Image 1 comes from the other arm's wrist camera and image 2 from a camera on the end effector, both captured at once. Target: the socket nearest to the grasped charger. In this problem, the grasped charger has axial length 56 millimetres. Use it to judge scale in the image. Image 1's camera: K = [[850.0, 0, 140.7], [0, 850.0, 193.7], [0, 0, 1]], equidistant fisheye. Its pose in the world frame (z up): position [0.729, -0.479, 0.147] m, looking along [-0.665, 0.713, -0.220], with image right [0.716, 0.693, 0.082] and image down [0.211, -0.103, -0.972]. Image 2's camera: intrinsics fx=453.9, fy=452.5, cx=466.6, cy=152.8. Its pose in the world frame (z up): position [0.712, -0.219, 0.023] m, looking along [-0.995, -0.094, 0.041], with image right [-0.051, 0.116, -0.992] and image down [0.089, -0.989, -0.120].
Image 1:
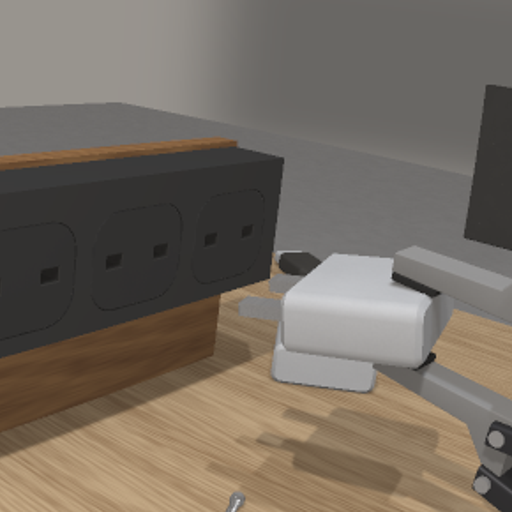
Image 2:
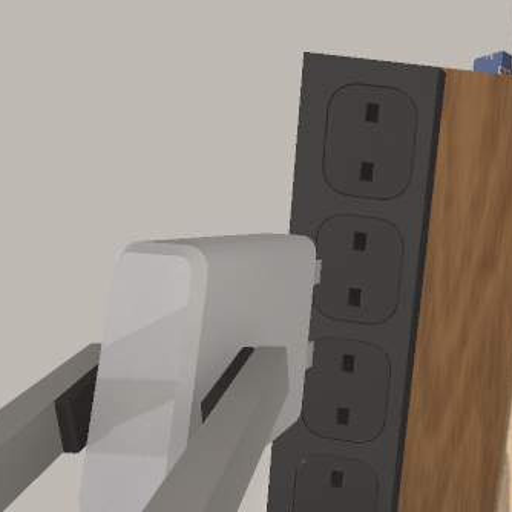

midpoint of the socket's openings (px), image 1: [138, 256]
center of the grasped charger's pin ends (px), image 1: [257, 293]
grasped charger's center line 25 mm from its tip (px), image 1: [336, 302]
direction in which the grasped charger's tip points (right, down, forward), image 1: [-0.85, -0.05, 0.53]
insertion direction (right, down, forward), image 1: [-0.72, -0.21, 0.67]
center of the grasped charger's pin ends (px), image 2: [310, 311]
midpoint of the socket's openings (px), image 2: [357, 269]
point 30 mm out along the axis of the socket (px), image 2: [329, 302]
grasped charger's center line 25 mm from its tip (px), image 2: [255, 334]
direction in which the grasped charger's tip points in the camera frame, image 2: [0.16, 0.13, 0.98]
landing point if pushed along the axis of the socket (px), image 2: [358, 258]
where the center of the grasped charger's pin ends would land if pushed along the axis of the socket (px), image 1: [147, 254]

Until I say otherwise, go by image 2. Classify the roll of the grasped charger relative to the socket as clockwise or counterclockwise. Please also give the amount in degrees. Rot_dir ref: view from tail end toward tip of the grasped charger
5 degrees counterclockwise

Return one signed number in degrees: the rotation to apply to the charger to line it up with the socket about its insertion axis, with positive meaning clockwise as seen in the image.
5

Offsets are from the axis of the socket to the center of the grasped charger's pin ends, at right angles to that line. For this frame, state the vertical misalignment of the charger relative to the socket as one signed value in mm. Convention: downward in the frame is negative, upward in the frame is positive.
+4.3 mm

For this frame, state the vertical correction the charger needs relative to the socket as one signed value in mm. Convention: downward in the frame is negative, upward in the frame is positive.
-4.3 mm

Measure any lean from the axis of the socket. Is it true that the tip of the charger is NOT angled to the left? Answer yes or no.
yes

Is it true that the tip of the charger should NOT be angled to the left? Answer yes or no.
no

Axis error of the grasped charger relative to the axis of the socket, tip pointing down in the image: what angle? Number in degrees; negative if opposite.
13

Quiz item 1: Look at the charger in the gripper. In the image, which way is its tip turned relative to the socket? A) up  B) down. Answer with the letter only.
B
